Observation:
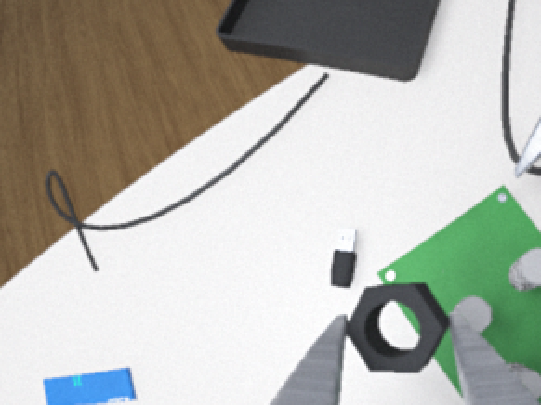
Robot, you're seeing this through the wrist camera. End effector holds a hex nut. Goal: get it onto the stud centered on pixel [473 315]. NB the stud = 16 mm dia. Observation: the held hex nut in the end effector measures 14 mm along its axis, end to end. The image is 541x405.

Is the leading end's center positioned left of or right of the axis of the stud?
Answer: left
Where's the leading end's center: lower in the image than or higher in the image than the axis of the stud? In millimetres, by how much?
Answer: lower, 3 mm
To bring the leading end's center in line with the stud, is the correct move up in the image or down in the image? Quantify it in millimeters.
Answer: up, 3 mm
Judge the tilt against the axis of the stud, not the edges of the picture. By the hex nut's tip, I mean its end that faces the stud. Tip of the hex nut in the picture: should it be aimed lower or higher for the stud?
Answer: lower
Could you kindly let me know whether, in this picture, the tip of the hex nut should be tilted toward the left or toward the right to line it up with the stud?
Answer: The tip should be tilted toward the left.
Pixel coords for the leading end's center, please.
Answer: (404,323)
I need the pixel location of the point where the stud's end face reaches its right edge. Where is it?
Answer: (490,314)
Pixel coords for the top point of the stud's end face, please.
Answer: (472,297)
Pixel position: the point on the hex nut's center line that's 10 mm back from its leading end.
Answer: (395,328)
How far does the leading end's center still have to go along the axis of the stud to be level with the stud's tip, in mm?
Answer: Unclear when looking along the axis: probably 30 to 50 mm. A side view would settle it.
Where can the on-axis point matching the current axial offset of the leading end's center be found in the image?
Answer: (483,312)
